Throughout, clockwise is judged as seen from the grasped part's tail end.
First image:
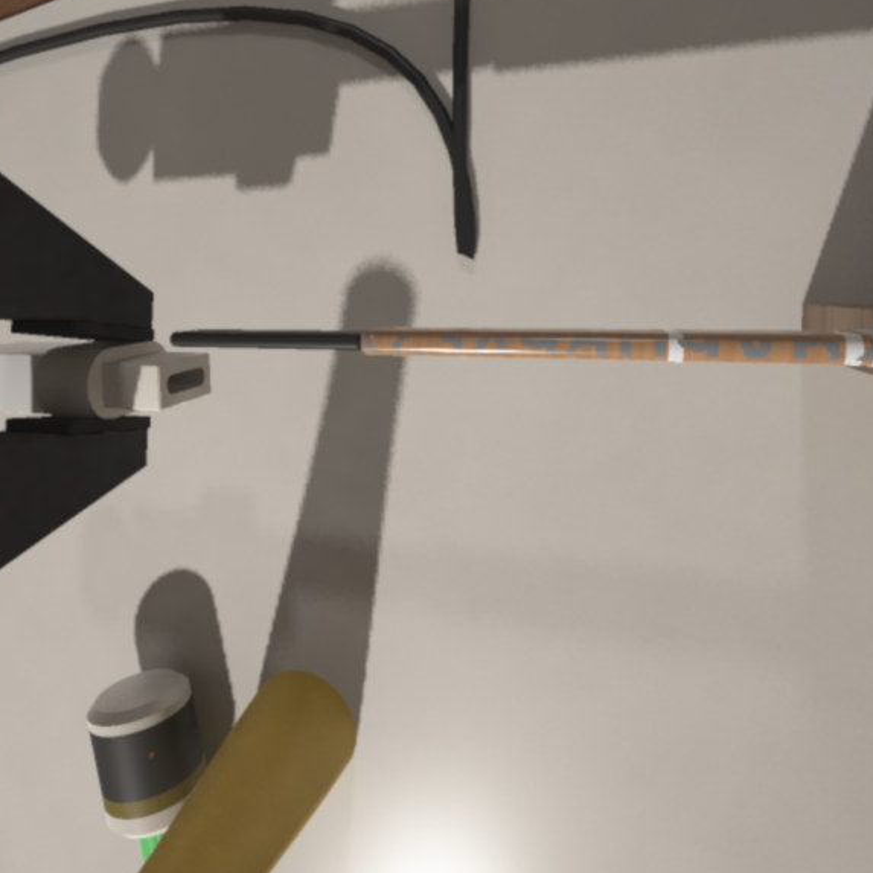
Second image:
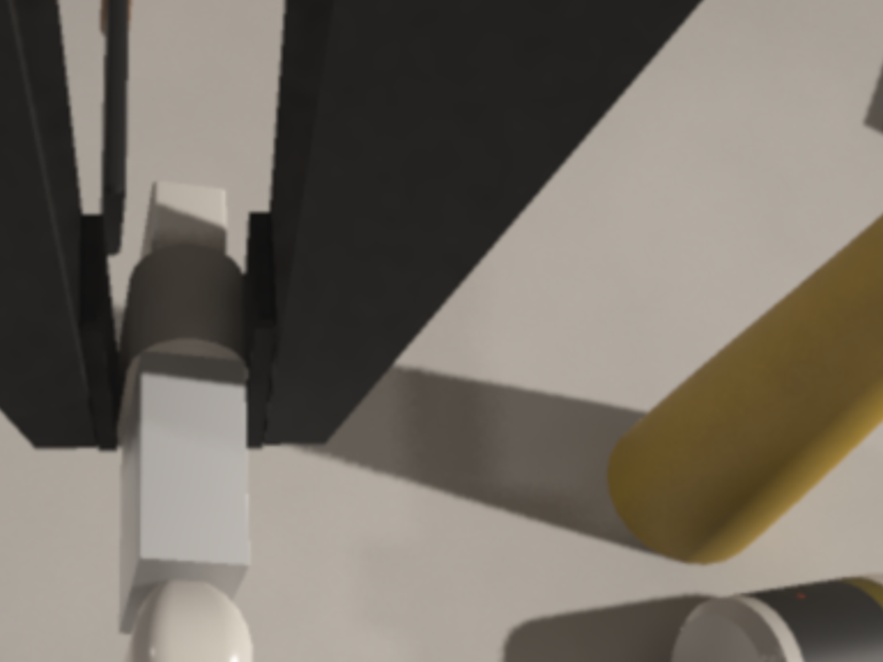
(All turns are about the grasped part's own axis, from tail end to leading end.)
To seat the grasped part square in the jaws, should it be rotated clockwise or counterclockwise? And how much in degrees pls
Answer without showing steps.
counterclockwise, 9.5°

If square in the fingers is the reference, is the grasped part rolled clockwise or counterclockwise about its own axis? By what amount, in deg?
clockwise, 9.5°
